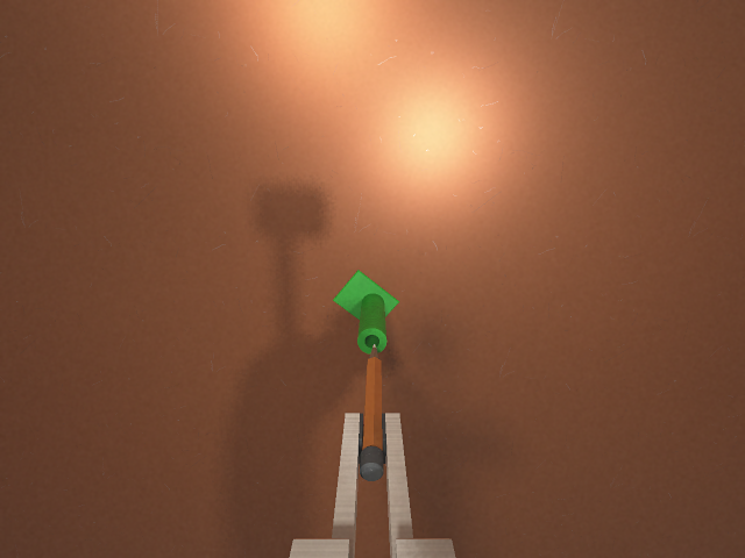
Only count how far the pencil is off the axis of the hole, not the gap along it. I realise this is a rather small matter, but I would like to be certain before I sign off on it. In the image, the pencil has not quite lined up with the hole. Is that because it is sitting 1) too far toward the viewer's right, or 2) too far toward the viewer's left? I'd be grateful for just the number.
1

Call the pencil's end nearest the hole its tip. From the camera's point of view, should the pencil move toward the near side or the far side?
Toward the near side.
